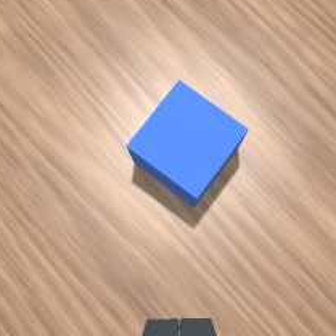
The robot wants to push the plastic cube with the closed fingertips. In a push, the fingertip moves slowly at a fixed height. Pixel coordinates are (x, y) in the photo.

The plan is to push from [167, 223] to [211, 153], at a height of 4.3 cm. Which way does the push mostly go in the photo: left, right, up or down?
up

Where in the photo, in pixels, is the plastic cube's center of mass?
[186, 147]

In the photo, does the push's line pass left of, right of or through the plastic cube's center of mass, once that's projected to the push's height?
Right of it

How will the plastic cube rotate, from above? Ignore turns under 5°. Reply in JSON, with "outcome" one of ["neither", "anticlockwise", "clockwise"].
{"outcome": "anticlockwise"}
